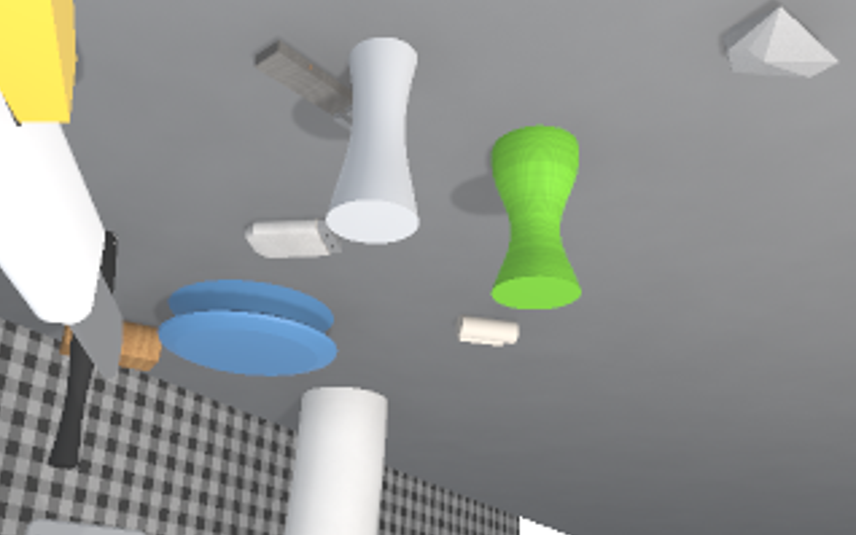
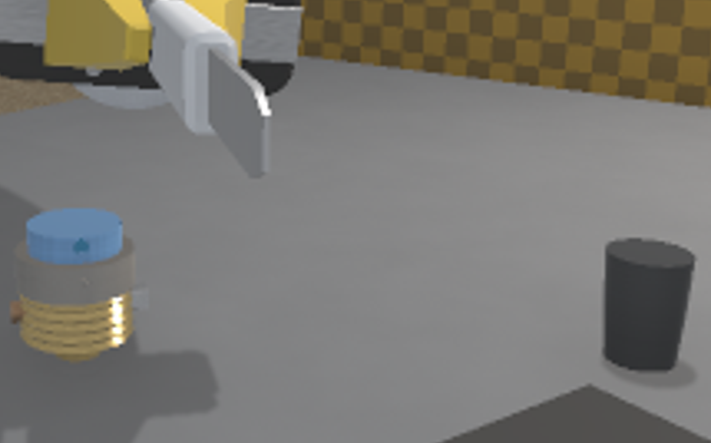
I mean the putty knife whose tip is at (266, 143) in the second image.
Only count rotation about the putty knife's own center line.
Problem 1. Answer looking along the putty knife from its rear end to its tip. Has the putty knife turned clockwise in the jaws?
Yes

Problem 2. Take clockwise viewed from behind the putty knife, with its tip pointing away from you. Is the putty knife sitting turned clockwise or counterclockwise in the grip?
Clockwise

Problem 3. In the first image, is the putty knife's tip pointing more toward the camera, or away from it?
Away
